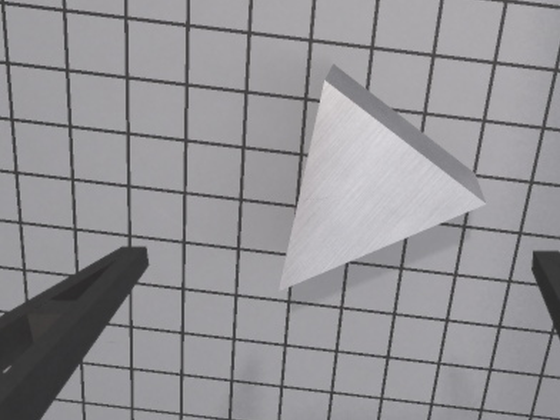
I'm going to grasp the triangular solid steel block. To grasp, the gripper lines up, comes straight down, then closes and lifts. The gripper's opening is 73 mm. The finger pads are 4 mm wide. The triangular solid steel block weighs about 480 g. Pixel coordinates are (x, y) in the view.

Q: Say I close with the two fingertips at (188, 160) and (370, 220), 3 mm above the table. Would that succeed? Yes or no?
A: No
